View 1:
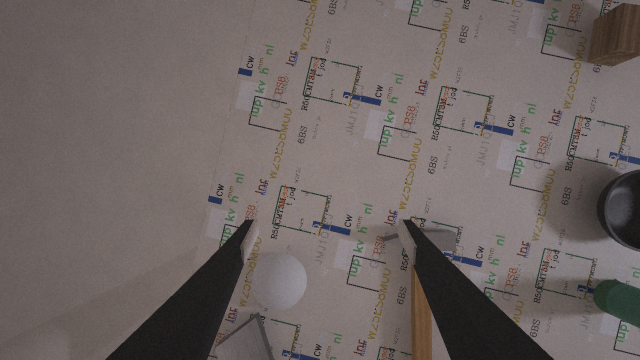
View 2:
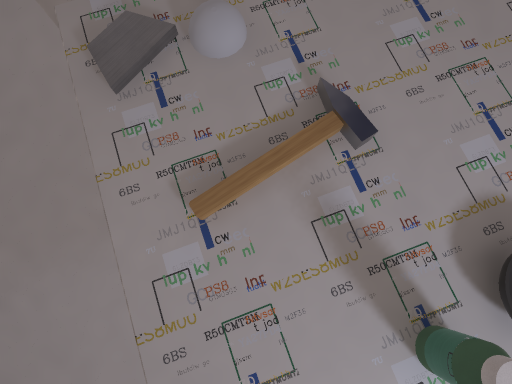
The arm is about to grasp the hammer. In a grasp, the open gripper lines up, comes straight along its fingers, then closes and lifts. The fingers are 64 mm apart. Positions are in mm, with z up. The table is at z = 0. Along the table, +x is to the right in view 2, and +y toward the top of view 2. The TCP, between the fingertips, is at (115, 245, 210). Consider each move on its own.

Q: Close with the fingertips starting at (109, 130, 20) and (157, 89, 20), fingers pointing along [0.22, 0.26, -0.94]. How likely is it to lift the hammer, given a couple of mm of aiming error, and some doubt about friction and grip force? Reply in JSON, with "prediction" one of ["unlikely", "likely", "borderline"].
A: {"prediction": "unlikely"}

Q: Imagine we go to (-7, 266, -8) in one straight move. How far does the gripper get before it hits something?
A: About 217 mm

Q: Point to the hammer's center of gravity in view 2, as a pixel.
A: (337, 122)

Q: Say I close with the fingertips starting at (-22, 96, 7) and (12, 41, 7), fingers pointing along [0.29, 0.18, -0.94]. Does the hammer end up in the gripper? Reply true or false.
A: false

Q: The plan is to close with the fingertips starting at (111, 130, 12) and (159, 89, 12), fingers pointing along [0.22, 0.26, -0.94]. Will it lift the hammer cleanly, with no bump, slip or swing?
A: Yes

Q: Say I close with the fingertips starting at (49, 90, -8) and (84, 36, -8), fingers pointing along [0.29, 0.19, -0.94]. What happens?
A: A finger hits the table on the way in.

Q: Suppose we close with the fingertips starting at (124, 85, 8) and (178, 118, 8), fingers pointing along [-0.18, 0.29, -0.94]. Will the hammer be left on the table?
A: No.
